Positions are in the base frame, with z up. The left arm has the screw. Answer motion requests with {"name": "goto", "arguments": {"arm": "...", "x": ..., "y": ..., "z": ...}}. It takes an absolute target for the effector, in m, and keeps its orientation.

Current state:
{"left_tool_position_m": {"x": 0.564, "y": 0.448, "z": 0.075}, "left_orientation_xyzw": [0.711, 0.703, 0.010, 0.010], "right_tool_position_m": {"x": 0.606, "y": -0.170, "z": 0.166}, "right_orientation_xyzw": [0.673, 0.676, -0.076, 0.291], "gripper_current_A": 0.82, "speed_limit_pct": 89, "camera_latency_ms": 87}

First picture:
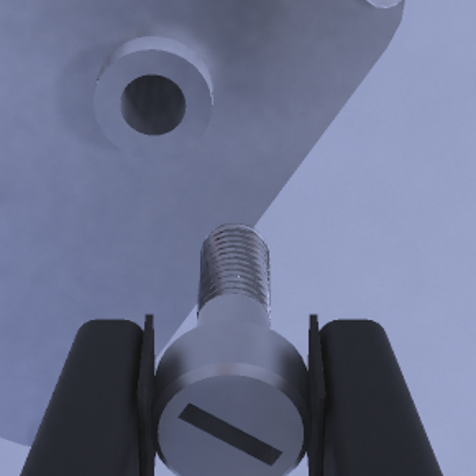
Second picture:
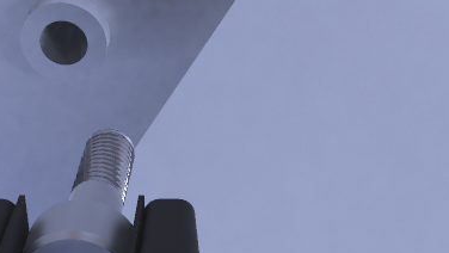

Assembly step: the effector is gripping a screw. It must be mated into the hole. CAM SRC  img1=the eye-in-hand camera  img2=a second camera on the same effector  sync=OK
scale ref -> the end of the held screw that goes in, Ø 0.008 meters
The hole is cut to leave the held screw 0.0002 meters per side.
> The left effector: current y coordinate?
0.448

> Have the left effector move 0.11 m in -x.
{"name": "goto", "arguments": {"arm": "left", "x": 0.454, "y": 0.448, "z": 0.075}}
